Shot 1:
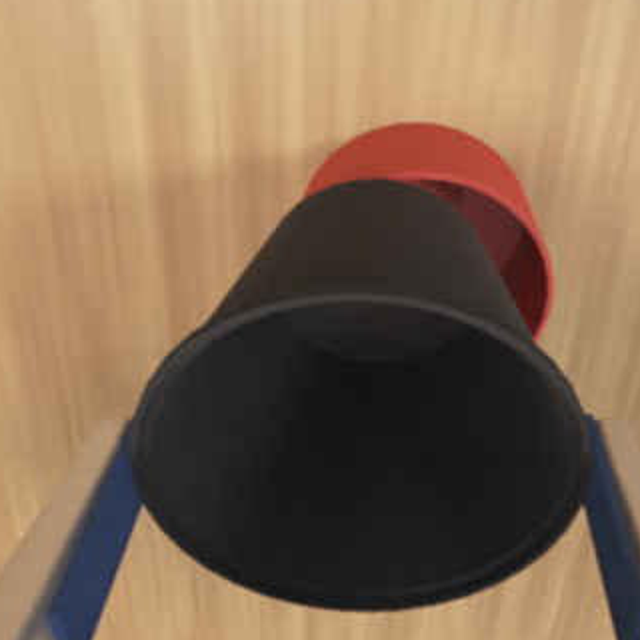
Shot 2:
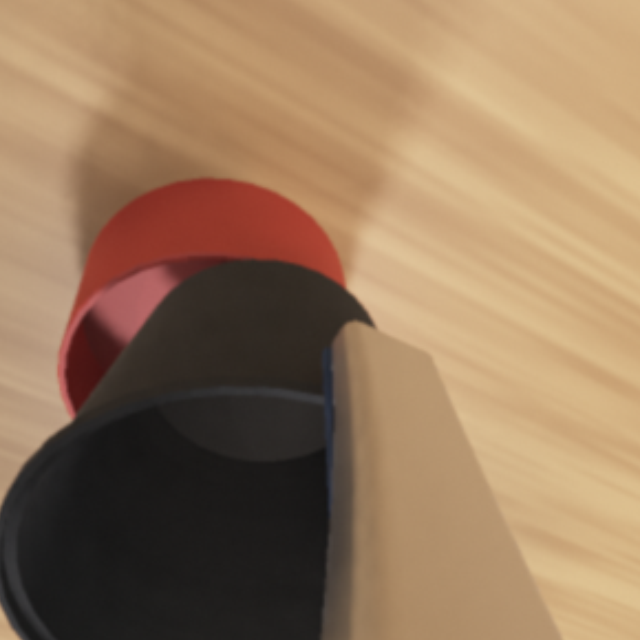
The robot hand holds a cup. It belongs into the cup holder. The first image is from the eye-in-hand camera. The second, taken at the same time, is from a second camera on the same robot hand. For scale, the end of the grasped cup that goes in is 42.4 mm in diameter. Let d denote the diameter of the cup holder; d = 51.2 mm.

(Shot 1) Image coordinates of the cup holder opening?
(418, 299)
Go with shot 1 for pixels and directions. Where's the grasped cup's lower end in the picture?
(376, 278)
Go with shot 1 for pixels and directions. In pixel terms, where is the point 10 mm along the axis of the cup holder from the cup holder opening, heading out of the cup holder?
(420, 327)
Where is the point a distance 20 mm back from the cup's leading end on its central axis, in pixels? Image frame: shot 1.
(371, 345)
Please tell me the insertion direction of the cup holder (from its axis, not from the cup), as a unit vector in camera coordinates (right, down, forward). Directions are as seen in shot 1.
[-0.03, -0.48, 0.88]
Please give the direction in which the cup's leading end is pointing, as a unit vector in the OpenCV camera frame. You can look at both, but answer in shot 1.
[-0.01, -0.54, 0.84]
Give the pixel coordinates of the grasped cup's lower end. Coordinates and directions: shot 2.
(261, 368)
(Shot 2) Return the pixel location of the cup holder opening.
(211, 385)
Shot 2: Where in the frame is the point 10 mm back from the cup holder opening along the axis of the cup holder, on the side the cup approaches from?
(210, 422)
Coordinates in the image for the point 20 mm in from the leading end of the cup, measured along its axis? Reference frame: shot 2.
(257, 442)
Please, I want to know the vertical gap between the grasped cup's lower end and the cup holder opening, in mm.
2 mm
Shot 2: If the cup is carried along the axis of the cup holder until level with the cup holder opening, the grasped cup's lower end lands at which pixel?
(261, 362)
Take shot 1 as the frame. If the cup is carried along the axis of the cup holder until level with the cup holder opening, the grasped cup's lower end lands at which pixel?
(376, 273)
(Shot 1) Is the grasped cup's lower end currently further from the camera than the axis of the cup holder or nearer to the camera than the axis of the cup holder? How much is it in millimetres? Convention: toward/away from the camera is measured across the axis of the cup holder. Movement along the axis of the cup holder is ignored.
Nearer, 6 mm
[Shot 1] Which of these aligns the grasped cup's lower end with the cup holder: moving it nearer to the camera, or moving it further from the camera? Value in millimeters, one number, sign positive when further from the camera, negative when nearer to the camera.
6
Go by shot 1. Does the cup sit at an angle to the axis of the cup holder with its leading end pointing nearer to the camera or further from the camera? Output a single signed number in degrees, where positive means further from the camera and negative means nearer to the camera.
-4
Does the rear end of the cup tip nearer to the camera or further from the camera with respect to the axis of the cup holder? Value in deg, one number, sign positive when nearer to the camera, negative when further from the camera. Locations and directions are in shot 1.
-4
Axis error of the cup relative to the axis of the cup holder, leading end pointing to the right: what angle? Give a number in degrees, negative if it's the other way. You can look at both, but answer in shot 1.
1
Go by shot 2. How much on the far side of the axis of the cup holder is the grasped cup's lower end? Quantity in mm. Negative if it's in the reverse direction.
-5
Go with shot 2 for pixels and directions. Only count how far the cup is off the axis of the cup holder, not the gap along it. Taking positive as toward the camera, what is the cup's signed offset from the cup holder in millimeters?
+5 mm
